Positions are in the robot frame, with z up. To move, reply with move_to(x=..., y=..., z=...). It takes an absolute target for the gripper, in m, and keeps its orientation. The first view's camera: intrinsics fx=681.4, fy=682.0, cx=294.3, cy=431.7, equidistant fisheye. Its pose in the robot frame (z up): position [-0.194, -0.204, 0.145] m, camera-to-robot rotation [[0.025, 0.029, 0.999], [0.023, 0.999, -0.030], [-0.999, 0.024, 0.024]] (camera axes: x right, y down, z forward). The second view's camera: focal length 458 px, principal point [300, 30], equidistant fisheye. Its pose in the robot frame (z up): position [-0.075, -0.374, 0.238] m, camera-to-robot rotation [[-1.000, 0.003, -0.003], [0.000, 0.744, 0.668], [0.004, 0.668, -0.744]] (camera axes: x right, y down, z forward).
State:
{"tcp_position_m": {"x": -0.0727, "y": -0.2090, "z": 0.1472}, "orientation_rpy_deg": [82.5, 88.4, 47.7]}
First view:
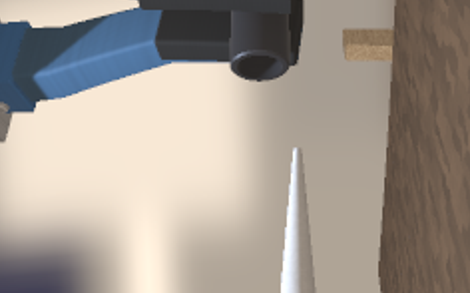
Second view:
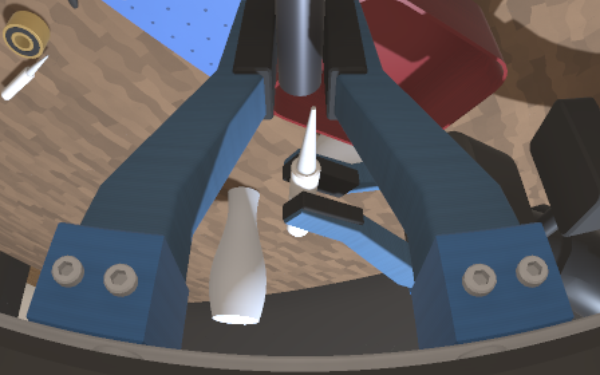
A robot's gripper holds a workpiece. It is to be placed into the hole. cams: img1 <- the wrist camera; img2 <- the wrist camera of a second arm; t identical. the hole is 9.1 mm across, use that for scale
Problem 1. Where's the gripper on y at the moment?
-0.2090 m
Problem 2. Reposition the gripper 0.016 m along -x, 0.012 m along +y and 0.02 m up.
move_to(x=-0.0887, y=-0.1970, z=0.1672)
